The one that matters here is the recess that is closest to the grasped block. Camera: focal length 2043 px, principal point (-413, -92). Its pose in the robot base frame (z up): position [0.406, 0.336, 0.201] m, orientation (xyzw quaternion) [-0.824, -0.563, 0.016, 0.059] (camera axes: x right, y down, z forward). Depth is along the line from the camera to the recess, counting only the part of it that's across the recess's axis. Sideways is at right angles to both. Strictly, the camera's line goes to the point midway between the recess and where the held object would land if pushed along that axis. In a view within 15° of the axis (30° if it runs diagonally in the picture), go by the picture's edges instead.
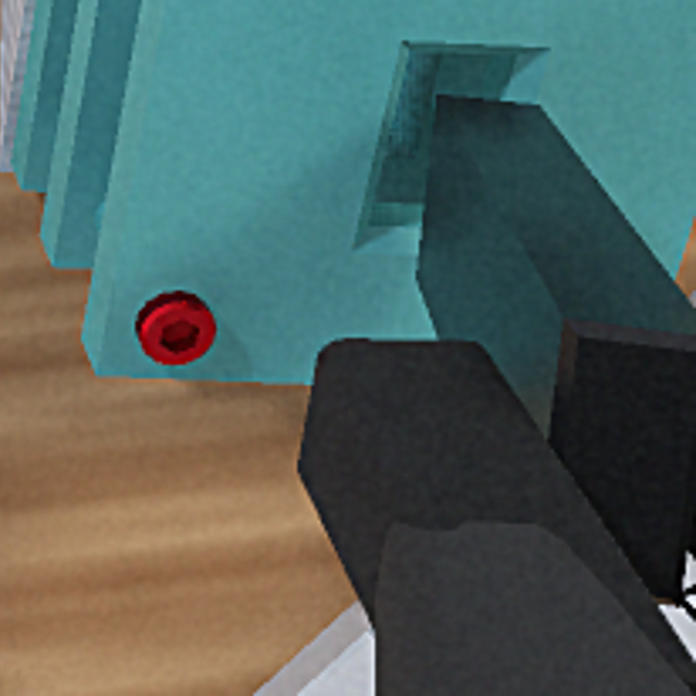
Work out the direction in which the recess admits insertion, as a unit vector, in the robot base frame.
[-0.45, 0.20, -0.87]

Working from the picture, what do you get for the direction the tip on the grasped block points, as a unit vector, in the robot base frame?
[-0.11, 0.38, -0.92]

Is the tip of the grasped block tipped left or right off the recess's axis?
Right

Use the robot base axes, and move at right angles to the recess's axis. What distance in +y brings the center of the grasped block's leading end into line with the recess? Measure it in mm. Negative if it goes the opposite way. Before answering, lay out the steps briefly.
Move right ≈ 0.2 mm, along [-0.26, 0.90, 0.34]
Move away from the camera ≈ -0.2 mm, along [0.85, 0.38, -0.36]
y: 0.2 × 0.9 + -0.2 × 0.38 = 0.1 mm
=> 0.1

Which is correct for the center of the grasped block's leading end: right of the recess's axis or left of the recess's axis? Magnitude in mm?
0.2 mm left

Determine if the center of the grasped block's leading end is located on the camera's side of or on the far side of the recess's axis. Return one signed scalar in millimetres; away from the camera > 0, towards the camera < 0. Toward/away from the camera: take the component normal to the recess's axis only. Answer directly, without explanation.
0.2

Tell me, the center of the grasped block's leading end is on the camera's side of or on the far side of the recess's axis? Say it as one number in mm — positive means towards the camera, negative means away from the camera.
-0.2

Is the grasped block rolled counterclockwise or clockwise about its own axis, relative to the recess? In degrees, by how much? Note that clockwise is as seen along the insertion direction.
2° counterclockwise

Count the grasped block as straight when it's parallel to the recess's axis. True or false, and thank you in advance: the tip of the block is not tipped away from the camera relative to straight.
False

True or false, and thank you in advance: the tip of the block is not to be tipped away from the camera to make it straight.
True
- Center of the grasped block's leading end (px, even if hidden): (475, 190)
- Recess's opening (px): (448, 152)
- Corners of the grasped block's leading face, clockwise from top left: (443, 101), (527, 110), (506, 279), (424, 268)
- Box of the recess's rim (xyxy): [374, 60, 525, 240]
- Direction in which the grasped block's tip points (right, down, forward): [0.27, -0.13, 0.95]
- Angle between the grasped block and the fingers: 21°
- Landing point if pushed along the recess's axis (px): (447, 155)
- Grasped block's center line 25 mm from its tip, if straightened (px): (633, 389)
